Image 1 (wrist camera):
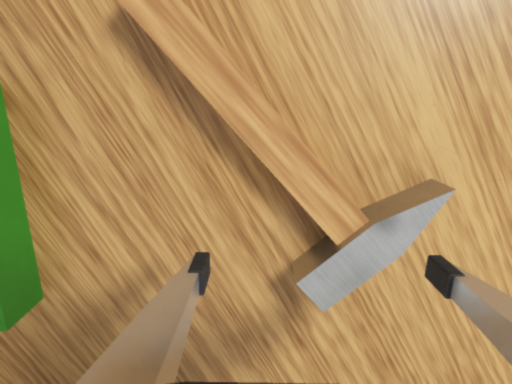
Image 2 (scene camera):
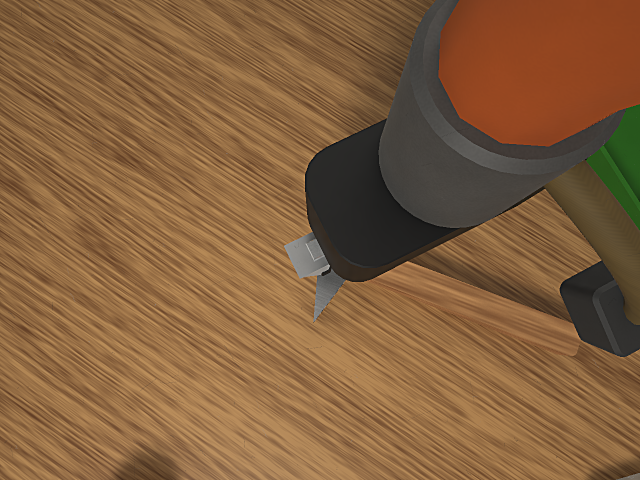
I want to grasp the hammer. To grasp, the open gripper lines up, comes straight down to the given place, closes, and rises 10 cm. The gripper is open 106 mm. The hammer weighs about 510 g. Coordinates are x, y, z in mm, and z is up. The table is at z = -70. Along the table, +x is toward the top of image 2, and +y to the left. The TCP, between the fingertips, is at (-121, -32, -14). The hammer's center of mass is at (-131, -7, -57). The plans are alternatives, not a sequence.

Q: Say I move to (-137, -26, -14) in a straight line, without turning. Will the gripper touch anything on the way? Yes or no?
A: No

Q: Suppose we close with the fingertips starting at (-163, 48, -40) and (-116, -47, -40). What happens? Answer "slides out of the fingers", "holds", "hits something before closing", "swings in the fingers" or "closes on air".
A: closes on air
